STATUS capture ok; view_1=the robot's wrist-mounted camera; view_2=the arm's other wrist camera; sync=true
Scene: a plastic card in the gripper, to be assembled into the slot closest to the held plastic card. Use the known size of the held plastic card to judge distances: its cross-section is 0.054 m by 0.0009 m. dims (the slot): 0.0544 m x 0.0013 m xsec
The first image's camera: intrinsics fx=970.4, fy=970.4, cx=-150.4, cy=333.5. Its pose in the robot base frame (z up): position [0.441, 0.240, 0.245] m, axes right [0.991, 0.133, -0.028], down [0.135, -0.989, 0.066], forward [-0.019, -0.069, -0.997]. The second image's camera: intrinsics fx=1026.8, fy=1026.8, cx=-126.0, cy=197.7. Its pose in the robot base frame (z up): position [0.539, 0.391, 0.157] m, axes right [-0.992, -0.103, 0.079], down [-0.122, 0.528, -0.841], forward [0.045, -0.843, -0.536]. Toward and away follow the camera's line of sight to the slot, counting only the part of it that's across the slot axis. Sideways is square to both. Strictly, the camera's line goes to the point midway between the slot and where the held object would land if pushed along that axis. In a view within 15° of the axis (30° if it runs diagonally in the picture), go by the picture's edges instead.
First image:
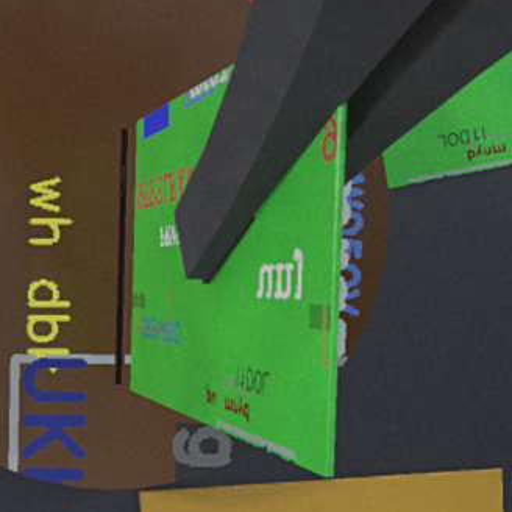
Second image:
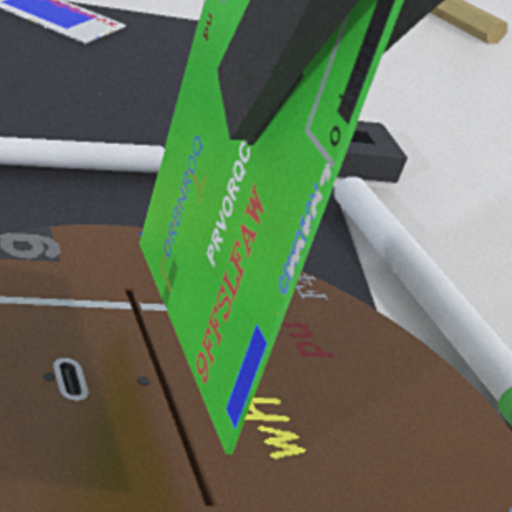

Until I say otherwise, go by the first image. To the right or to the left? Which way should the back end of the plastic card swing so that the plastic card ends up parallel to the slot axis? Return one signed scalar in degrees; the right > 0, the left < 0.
0
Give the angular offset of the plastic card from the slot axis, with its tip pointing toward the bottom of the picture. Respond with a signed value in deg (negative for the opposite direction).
0
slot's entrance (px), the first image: [122, 258]
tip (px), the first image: [135, 256]
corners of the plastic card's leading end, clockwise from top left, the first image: [136, 128], [141, 128], [134, 383], [130, 383]
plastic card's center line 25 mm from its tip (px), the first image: [173, 254]
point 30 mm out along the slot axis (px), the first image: [163, 256]
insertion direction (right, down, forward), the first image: [0.03, -0.07, 1.00]
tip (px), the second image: [179, 336]
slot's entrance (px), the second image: [164, 382]
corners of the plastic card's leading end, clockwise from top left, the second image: [141, 248], [145, 248], [228, 448], [222, 448]
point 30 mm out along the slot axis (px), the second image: [207, 244]
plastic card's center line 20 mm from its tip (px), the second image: [209, 241]
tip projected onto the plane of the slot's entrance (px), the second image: [164, 383]
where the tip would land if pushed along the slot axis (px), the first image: [122, 257]
